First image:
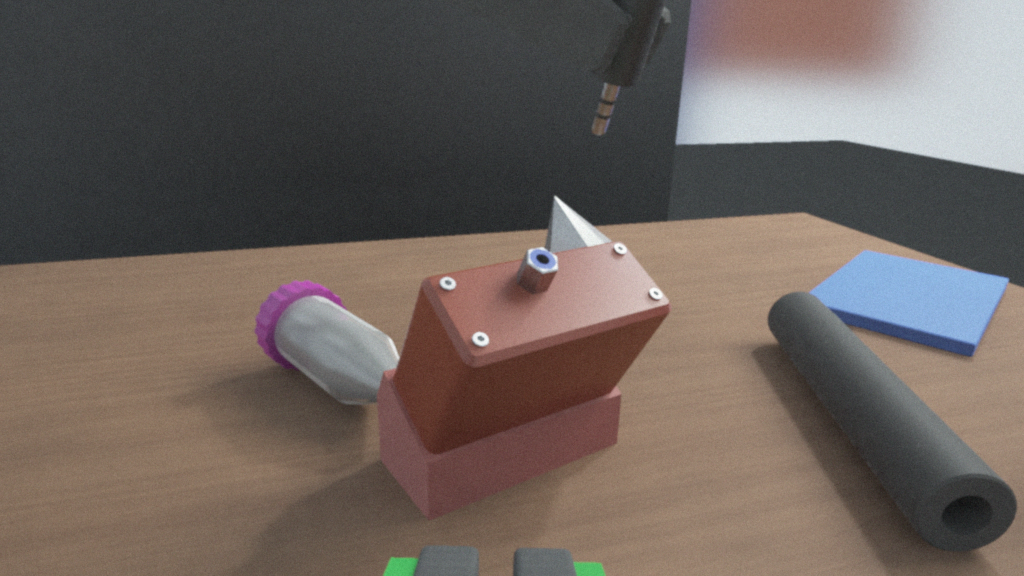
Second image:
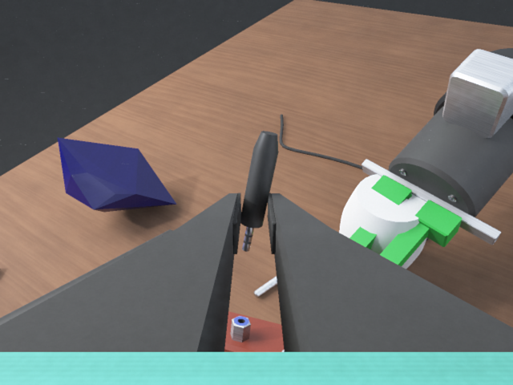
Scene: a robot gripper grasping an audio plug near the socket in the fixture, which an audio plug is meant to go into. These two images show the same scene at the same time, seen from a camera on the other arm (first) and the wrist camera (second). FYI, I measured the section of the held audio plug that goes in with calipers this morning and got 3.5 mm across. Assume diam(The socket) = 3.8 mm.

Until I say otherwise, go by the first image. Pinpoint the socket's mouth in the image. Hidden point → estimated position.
(542,259)
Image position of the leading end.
(597,131)
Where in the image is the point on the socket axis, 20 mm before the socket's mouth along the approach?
(570,201)
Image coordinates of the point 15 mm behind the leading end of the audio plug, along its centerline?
(616,69)
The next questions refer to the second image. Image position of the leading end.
(245,250)
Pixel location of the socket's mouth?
(241,321)
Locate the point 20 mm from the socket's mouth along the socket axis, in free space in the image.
(245,284)
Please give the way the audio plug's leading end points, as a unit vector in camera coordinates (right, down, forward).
[-0.18, 0.91, 0.36]
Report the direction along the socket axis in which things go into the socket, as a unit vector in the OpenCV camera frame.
[-0.10, 0.96, 0.27]
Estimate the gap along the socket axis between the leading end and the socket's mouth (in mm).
38 mm
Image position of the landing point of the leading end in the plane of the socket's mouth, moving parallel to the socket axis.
(238,323)
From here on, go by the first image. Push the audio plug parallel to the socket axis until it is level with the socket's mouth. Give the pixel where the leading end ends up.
(541,252)
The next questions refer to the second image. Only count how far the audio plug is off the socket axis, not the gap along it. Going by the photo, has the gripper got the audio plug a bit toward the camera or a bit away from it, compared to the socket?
A bit toward the camera, 2 mm.
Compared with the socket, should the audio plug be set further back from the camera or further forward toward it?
Further back
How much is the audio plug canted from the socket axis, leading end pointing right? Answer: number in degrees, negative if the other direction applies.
-5
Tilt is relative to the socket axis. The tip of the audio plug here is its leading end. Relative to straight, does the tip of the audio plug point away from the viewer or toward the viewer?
away
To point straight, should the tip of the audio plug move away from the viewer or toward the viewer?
toward
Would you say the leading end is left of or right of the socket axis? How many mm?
left, 1 mm
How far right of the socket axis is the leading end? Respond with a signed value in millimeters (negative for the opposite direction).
-1
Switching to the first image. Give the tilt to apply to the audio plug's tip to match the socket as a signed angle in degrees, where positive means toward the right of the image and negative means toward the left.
-7°
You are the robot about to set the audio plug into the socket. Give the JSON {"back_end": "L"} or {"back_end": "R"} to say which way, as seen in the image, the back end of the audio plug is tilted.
{"back_end": "L"}
